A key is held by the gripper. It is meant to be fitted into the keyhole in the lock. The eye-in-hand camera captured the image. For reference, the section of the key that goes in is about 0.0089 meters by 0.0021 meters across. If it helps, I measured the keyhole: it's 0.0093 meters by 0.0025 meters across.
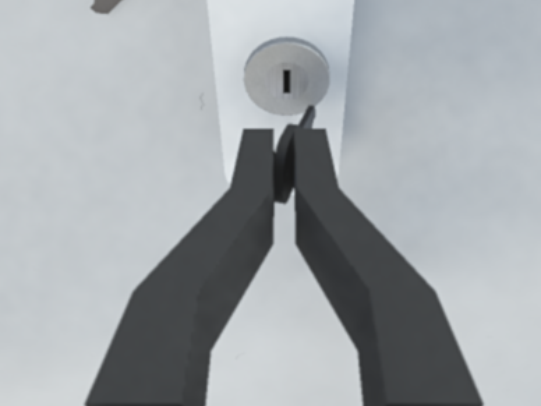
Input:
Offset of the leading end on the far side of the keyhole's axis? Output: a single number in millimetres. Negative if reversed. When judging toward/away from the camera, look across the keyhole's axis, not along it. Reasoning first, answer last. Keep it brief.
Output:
Leading end at [312, 113], keyhole at [286, 81]
Gap along the axis ≈ 2.8 mm
Pushed straight in, it lands at [312, 108]
Its miss has a component of 28.0 px away from the camera
Scale that way ≈ 2.39 px/mm
Offset = 28.0 / 2.39 = 11.7 mm
Answer: 11.7

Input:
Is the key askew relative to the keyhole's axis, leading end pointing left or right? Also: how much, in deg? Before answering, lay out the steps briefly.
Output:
Leading end at [312, 113]
30 mm back along its center line: [291, 156]
If it were straight, that would be at [316, 171]
The difference has a component of 25.0 px left
At about 3.29 px/mm, that's 25.0 / 3.29 = 7.6 mm
Its tail end leans asin(7.6 / 30) = 15° that way, so its leading end points right
Answer: 15° right

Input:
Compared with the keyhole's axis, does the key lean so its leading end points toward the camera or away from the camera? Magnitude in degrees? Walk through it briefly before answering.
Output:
Leading end at [312, 113]
30 mm back along its center line: [291, 156]
If it were straight, that would be at [316, 171]
The difference has a component of 13.0 px toward the camera
At about 2.45 px/mm, that's 13.0 / 2.45 = 5.3 mm
Its tail end leans asin(5.3 / 30) = 10° that way, so its leading end points away from the camera
Answer: 10° away
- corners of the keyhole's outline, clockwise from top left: [283, 69], [290, 69], [290, 93], [283, 93]
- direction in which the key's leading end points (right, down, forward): [0.26, -0.49, 0.83]
